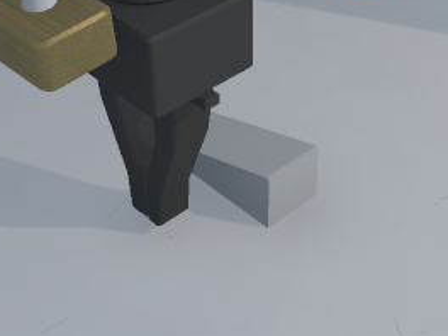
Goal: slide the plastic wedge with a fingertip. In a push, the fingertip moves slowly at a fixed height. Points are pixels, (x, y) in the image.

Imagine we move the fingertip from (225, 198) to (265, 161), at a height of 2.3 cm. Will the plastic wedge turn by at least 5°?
Yes
